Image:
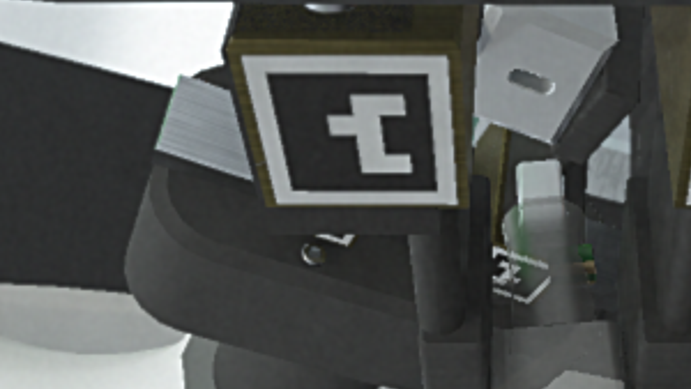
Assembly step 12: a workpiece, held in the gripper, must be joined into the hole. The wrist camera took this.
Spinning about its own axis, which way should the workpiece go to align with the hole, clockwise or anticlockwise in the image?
It should go clockwise.
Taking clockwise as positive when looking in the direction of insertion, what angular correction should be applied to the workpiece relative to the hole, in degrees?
29°
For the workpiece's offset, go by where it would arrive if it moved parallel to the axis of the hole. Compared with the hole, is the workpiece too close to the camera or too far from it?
Too close
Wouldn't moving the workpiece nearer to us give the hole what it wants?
No
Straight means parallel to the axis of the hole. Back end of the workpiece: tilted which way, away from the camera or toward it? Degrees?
Toward the camera, 3°
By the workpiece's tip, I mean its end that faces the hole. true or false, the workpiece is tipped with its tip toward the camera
false
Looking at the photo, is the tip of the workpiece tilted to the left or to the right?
To the left.
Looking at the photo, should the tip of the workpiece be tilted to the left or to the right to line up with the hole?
To the right.
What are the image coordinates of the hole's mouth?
(531, 82)
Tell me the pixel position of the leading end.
(538, 166)
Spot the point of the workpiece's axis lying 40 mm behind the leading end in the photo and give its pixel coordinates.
(558, 368)
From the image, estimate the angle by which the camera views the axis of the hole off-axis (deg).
35°
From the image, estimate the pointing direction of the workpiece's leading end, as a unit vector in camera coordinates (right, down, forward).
[-0.06, -0.70, 0.71]
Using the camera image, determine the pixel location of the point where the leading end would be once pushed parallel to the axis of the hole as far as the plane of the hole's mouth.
(533, 68)
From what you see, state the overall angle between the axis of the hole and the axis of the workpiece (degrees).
4°
